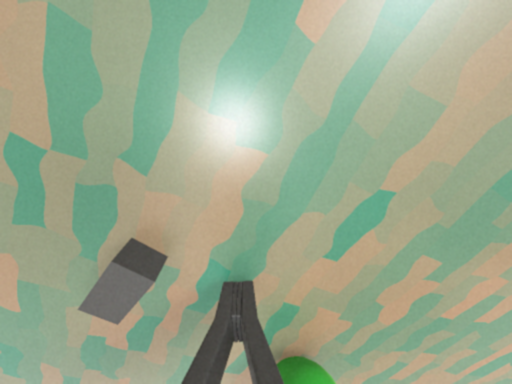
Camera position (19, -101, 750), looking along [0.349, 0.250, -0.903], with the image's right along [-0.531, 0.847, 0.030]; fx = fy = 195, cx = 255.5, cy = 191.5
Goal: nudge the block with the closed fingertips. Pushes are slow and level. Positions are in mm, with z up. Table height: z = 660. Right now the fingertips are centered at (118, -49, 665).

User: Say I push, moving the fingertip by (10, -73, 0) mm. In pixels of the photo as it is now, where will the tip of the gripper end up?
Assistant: (118, 260)

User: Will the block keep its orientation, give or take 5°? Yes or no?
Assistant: No
